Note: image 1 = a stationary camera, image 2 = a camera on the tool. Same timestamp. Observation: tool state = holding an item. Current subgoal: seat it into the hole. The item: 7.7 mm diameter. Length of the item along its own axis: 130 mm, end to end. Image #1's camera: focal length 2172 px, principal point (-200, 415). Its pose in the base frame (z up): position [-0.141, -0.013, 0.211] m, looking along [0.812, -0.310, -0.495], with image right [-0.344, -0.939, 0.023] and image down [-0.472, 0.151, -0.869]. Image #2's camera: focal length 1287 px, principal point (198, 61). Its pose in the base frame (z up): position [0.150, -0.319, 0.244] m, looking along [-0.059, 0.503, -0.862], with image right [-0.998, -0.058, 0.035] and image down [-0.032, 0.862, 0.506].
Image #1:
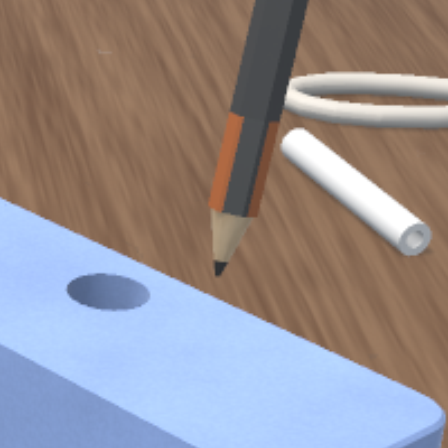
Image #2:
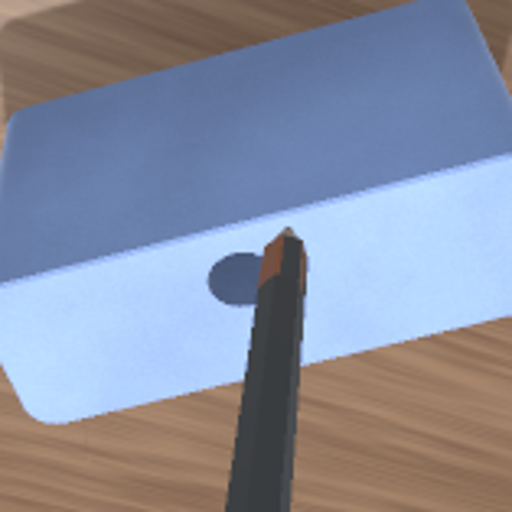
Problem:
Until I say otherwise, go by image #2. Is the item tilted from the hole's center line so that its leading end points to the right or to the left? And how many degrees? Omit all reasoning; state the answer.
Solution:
6.7° right

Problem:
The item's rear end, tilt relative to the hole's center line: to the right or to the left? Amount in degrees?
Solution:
6.7° left

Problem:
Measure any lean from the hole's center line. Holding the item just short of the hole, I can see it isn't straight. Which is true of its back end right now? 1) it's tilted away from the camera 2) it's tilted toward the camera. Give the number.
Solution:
2

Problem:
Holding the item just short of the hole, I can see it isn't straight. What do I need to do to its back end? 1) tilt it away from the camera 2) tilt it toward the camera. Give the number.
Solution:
1

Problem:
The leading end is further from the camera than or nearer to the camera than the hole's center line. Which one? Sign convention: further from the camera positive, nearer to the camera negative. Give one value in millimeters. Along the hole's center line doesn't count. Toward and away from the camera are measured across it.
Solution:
-13.6

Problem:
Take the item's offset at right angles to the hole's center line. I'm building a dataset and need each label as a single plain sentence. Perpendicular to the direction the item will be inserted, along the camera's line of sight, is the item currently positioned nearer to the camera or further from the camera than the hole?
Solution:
It is positioned nearer to the camera.

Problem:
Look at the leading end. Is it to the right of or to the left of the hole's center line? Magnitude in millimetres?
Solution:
9.3 mm right

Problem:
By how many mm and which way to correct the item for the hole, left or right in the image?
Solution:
9.3 mm left
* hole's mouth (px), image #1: (108, 291)
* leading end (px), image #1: (217, 276)
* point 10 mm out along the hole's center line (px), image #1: (114, 233)
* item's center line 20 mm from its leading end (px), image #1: (246, 150)
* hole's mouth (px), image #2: (242, 280)
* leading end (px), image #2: (288, 227)
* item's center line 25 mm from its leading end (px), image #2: (281, 294)
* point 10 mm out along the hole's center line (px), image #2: (246, 316)
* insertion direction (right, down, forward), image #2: [-0.03, -0.51, 0.86]
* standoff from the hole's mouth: 3.6 mm
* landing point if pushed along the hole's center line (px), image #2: (286, 215)
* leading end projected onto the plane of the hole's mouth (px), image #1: (214, 297)

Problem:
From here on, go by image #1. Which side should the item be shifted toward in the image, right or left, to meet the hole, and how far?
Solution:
Left, 16.4 mm

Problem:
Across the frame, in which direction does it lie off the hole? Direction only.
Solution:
right

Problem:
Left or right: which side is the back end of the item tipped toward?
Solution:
Right

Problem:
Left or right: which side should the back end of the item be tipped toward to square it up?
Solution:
Left
